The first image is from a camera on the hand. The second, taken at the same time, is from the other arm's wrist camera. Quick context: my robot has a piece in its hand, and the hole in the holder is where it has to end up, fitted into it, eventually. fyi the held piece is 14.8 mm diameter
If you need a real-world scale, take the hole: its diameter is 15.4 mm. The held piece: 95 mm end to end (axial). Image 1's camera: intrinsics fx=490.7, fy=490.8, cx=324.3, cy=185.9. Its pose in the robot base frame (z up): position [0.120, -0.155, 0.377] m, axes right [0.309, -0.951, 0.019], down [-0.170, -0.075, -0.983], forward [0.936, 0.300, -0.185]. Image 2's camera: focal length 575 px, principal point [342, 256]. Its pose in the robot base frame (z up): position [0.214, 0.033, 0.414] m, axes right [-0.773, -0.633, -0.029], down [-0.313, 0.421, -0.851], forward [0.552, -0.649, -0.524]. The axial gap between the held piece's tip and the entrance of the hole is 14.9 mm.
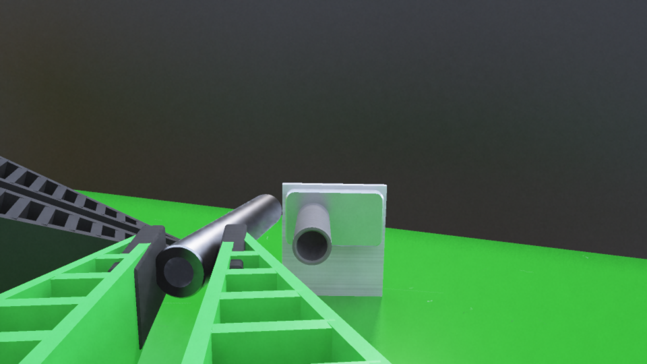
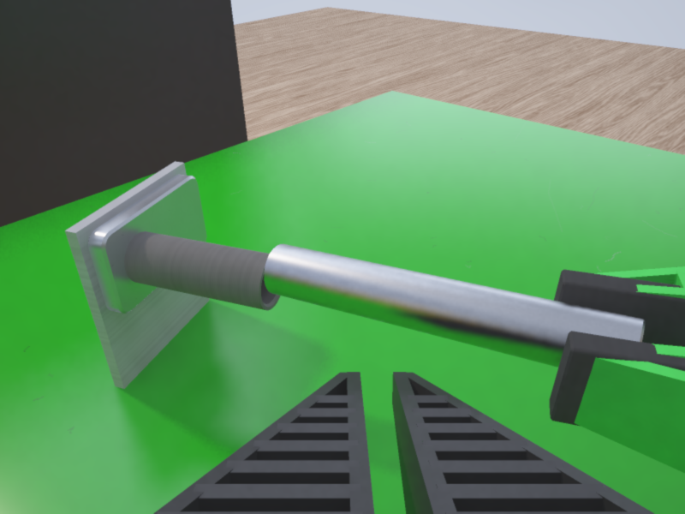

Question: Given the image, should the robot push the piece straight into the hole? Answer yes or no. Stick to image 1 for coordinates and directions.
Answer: No. Swing the piece's back end 8.5° to the right, pivoting on its tip. Move the piece 24.9 mm to the right and 17.0 mm further from the camera. Then push it straight in.
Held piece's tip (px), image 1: [266, 210]
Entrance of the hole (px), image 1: [311, 246]
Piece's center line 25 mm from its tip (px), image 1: [250, 221]
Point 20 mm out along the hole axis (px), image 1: [311, 259]
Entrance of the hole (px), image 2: [272, 282]
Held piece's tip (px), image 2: [279, 268]
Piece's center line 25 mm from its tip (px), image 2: [354, 286]
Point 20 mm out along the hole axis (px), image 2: [325, 293]
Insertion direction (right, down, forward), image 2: [-0.94, -0.16, 0.32]
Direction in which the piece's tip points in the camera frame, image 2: [-0.87, -0.18, 0.45]
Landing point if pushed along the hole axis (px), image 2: [234, 260]
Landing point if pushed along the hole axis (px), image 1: [269, 203]
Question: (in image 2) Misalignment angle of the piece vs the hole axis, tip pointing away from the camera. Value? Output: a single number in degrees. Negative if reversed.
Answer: 8.3
